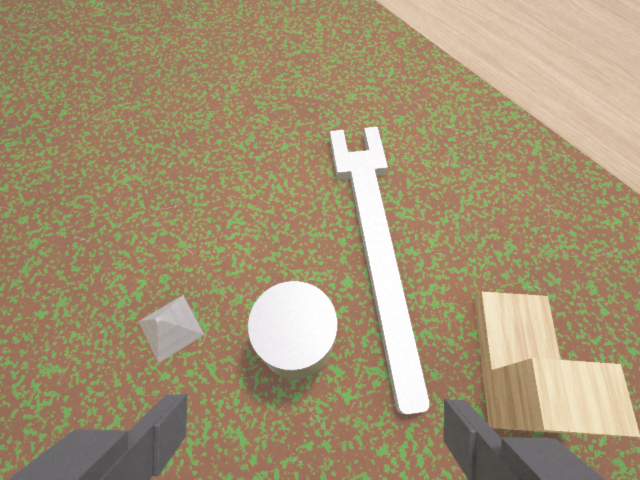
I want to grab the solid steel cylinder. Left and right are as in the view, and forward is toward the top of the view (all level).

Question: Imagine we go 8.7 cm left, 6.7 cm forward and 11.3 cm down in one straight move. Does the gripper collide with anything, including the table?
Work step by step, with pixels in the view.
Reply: Path of the gripper's tip: [315, 417] to [201, 320]
Height above the table: 12.6 cm to 1.3 cm
After 9.4 cm, a finger hits the solid steel cylinder at [316, 361].
Answer: Yes.
